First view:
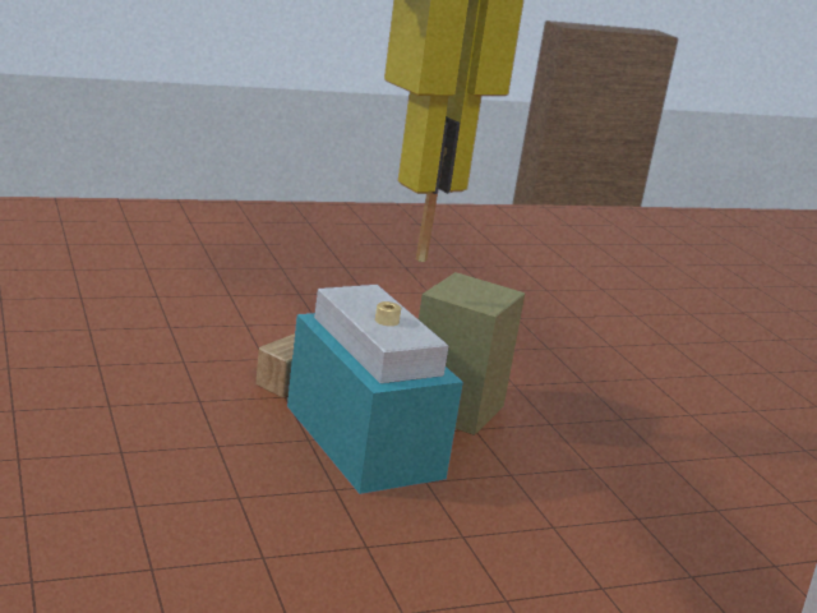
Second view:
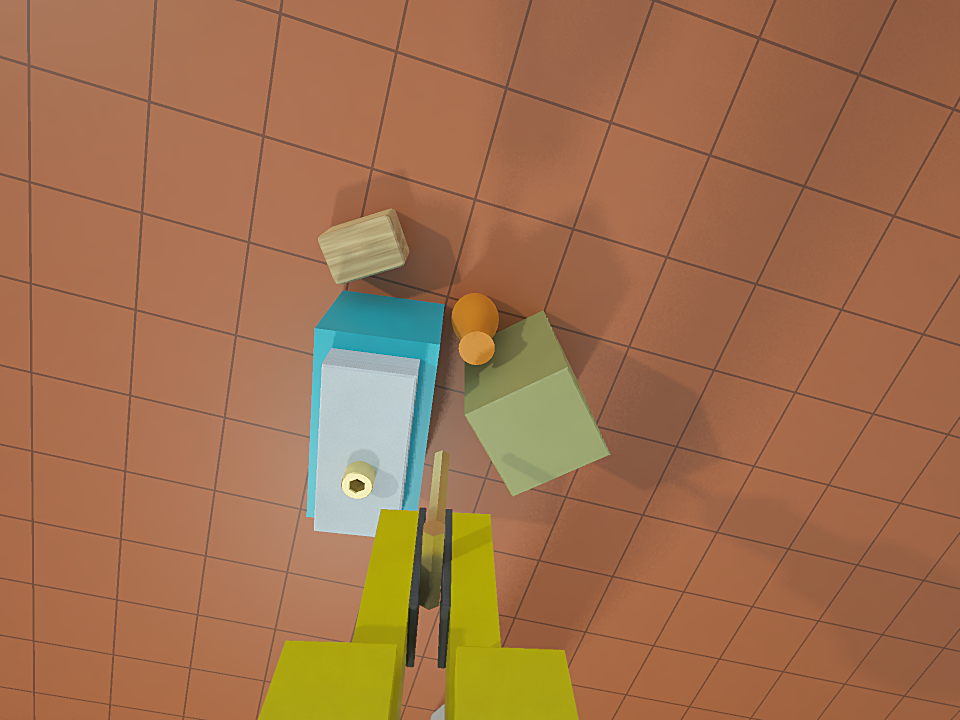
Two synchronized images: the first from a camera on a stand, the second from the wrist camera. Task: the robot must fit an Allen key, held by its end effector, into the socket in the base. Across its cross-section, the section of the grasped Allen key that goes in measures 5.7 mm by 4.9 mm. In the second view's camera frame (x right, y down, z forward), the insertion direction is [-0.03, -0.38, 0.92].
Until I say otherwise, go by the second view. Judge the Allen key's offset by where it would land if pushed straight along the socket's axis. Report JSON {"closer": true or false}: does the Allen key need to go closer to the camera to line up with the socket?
{"closer": false}
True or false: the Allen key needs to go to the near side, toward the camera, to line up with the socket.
False
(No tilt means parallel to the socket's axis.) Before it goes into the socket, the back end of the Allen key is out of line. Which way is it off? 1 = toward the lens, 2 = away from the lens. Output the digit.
2
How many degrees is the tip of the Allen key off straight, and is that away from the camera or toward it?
2°, toward the camera
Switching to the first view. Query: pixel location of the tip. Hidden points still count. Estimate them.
[421, 260]
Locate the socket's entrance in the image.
[389, 306]
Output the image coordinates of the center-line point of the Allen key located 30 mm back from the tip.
[430, 203]
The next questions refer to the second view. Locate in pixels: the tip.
[442, 456]
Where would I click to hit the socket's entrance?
[356, 486]
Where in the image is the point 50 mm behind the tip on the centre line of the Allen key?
[432, 568]
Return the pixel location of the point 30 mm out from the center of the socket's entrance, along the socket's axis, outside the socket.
[340, 541]
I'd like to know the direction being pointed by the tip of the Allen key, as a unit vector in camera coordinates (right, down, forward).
[-0.01, -0.42, 0.91]
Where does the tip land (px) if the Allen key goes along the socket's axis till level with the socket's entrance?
[443, 438]
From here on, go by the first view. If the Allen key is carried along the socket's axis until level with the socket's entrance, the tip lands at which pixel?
[417, 282]
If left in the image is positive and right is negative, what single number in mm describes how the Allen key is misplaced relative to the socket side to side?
-12.2 mm
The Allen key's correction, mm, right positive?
-12.2 mm
